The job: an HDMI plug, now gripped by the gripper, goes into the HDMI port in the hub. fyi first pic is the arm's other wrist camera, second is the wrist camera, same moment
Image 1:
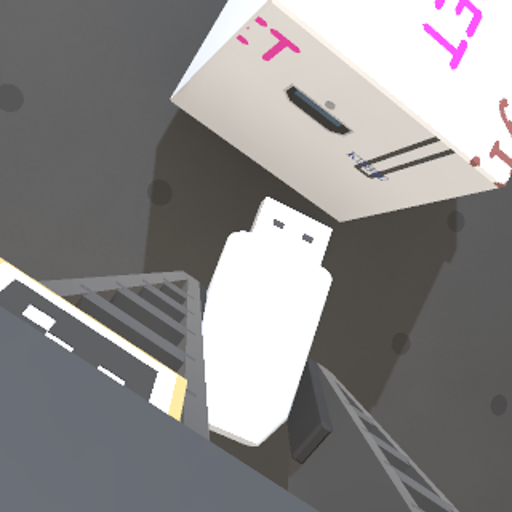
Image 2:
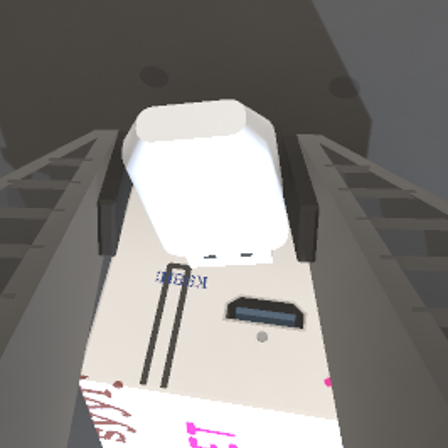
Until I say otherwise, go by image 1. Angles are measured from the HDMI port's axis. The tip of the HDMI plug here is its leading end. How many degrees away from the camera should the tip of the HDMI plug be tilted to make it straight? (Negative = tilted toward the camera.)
-9°

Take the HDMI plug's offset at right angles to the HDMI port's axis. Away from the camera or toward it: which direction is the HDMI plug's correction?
Toward the camera.

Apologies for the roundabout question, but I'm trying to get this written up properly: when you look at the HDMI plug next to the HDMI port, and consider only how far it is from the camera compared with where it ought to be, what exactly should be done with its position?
Move it closer to the camera

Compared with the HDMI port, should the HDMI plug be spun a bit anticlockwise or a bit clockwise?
clockwise

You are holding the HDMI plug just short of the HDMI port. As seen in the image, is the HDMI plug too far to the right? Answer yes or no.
Yes

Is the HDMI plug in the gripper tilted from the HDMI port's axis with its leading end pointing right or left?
left

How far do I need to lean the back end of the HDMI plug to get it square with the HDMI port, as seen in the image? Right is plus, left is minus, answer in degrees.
-7°
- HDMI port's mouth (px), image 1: (316, 112)
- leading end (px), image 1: (295, 216)
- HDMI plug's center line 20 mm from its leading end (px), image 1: (261, 309)
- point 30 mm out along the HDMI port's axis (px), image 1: (245, 244)
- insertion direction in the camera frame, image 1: [0.47, -0.87, 0.17]
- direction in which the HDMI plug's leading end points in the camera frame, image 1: [0.34, -0.88, 0.33]
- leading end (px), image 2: (231, 253)
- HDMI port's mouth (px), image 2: (265, 311)
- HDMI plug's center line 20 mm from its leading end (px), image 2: (214, 201)
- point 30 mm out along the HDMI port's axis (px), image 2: (265, 218)
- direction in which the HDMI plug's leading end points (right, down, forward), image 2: [0.20, 0.54, 0.82]
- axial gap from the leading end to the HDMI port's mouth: 20.4 mm
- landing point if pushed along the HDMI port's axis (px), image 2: (234, 313)
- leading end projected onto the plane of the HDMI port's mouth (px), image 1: (341, 128)
